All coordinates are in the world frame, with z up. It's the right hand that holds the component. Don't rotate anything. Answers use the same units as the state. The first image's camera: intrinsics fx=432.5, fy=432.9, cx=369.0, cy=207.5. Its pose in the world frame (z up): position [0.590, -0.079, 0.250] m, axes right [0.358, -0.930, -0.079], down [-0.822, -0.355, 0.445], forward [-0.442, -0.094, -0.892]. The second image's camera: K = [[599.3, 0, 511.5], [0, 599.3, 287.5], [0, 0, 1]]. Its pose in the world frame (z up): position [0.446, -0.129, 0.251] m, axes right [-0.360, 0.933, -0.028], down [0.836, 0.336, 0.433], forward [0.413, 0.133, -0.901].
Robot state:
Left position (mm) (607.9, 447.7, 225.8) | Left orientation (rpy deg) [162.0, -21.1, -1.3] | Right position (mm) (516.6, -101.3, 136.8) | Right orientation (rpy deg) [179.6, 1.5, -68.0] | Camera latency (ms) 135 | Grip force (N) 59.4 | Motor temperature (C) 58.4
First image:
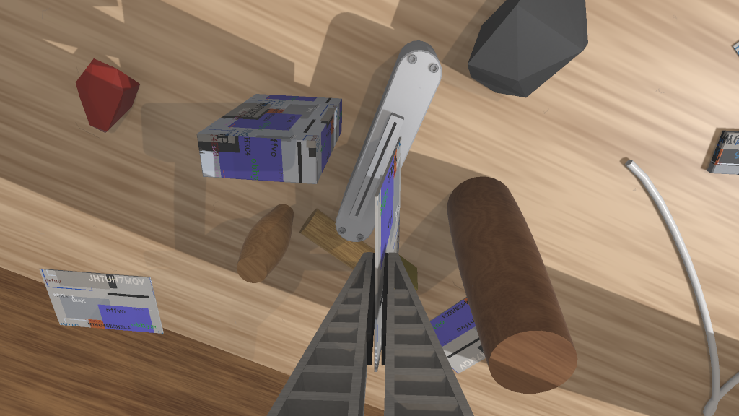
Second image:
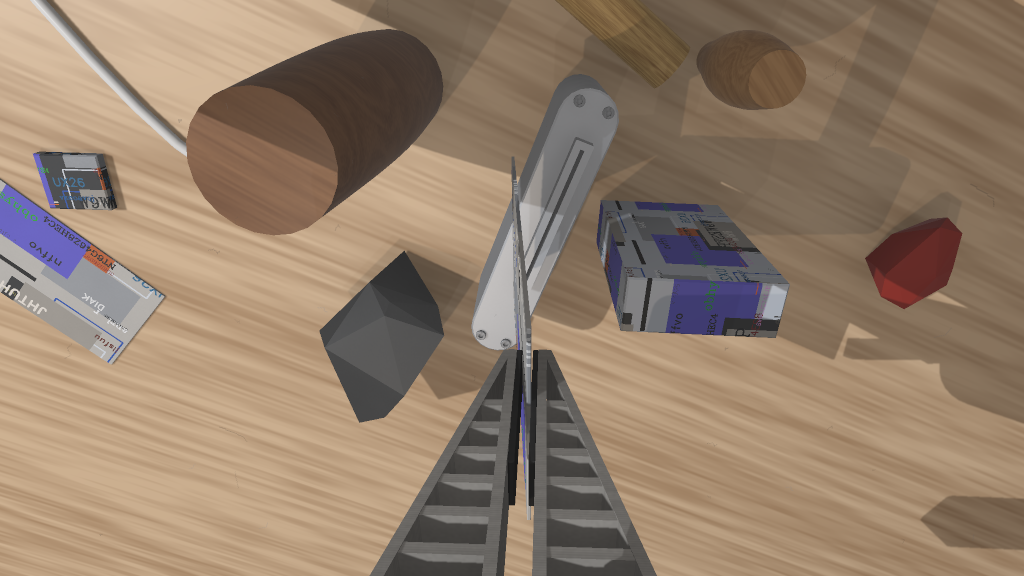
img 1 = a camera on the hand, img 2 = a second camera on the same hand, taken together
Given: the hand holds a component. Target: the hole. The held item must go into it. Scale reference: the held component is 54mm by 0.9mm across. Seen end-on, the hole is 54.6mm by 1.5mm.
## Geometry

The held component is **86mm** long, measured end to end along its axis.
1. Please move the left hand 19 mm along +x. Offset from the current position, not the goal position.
(19.0, 0.0, 0.0)
